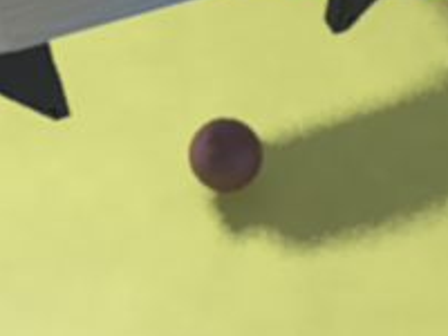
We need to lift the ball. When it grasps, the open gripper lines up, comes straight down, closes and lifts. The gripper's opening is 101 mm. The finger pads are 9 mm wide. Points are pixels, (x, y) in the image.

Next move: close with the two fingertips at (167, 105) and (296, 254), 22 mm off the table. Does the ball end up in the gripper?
Yes.
